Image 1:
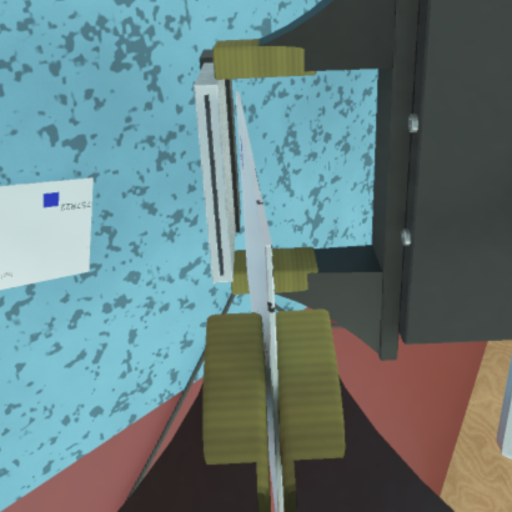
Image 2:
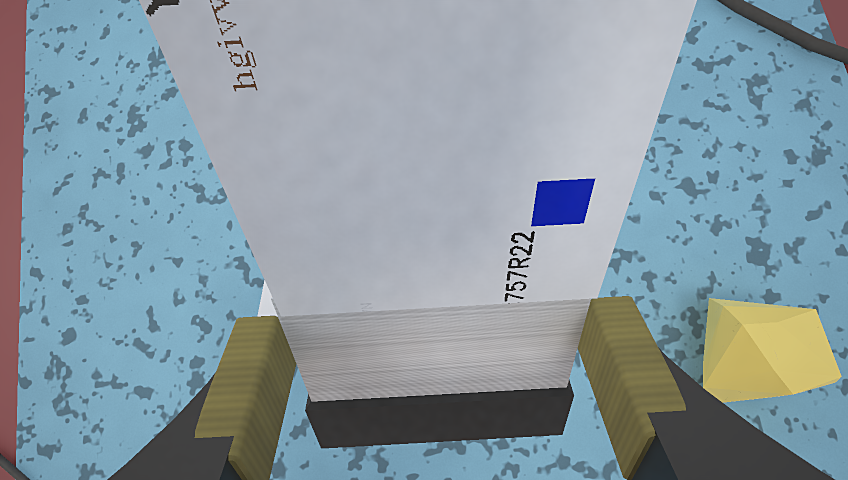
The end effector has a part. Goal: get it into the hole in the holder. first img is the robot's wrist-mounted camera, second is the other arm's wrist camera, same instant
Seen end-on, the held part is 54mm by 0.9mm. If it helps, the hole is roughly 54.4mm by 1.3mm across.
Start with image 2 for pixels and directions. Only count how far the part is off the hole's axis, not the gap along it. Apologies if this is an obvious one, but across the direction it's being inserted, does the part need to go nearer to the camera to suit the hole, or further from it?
further
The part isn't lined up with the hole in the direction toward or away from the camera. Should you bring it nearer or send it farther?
Farther
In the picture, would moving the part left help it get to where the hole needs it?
Yes
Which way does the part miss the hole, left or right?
right
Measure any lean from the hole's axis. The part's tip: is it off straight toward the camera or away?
Away, by 4°.
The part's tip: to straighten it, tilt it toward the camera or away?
Toward, by 4°.
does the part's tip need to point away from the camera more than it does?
no
